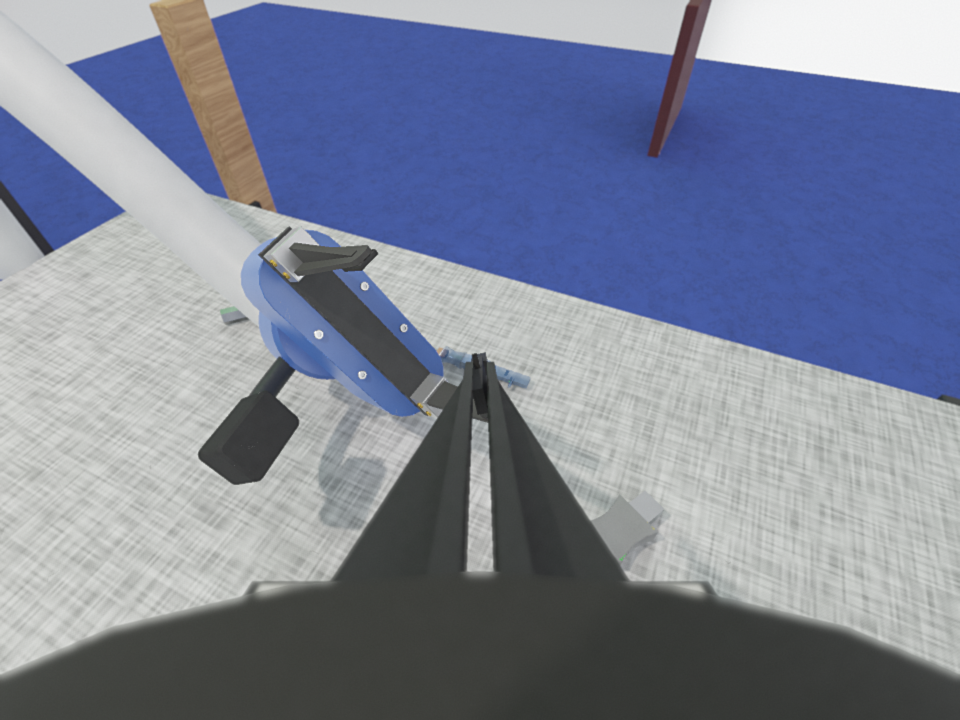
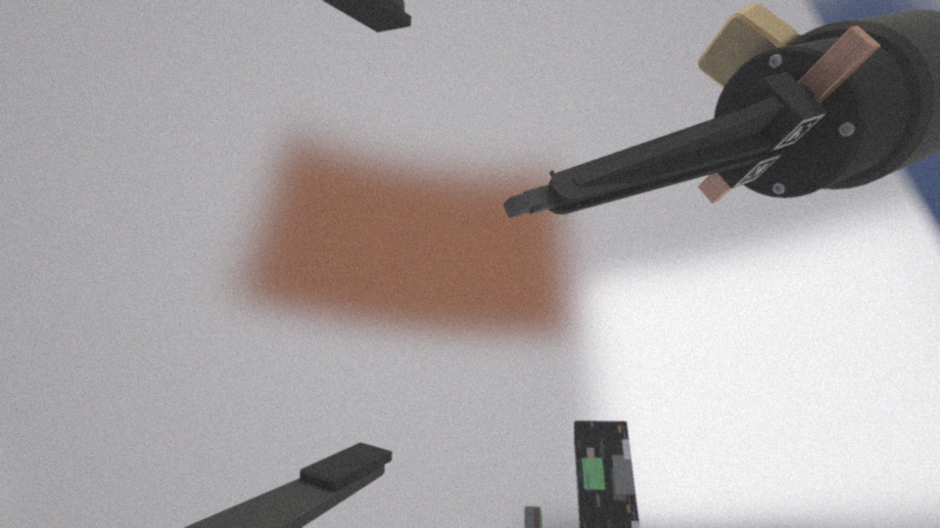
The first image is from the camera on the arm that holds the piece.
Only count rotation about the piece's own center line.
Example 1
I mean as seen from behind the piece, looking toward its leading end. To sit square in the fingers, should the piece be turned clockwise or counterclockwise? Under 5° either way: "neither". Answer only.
clockwise
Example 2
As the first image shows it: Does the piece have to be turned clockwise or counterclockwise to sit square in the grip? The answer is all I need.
clockwise
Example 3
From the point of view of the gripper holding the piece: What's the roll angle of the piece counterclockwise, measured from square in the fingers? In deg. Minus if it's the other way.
12
